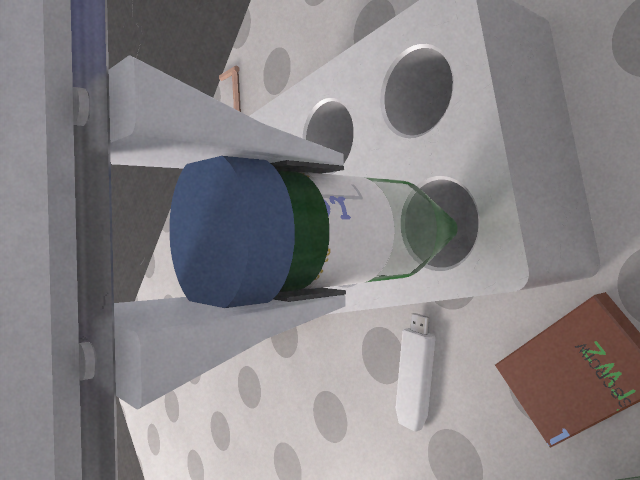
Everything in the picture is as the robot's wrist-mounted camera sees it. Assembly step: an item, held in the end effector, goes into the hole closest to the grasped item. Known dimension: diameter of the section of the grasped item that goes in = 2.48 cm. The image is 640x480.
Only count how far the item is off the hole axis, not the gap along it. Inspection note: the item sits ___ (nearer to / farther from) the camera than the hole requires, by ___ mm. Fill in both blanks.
Nearer to, 3.8 mm

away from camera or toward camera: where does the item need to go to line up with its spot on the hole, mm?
away from camera, 3.8 mm

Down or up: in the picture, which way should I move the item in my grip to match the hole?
up
